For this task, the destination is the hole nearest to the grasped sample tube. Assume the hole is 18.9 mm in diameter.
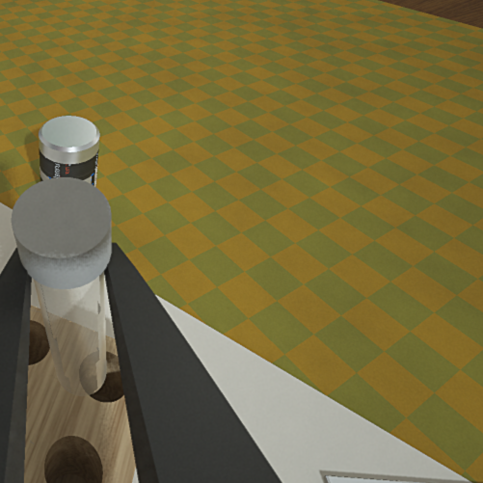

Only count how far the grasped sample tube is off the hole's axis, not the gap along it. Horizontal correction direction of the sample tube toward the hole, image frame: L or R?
R
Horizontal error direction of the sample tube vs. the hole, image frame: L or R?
L
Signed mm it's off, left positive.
8.3 mm
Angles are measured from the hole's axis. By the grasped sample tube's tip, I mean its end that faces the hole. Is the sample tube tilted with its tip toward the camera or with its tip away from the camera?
It's tilted 7.1° with its tip away from the camera.
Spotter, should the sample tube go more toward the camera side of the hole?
No
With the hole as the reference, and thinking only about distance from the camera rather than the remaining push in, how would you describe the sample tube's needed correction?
Further from the camera
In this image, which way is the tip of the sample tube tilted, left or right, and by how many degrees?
Right, 3.8 degrees
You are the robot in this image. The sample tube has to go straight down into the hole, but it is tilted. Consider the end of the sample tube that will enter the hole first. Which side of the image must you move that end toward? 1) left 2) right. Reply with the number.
1
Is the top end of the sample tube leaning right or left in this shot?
Left.
